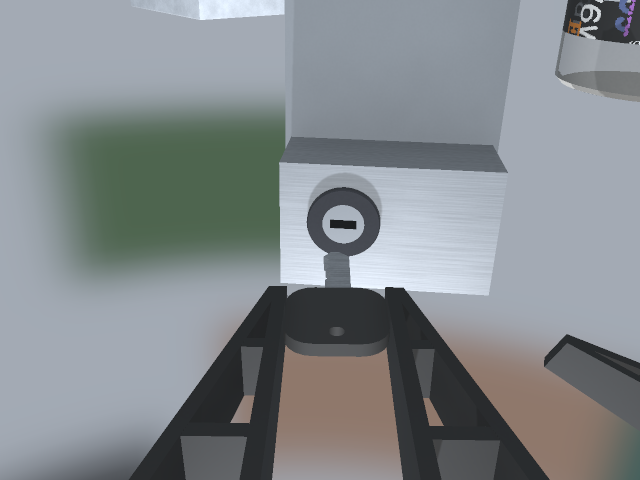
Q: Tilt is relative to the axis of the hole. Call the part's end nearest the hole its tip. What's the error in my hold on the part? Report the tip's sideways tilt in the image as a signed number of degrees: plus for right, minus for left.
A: -4°
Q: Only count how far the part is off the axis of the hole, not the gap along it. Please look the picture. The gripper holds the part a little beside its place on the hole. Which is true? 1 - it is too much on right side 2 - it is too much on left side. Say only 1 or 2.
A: 2
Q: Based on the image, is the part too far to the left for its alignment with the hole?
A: Yes
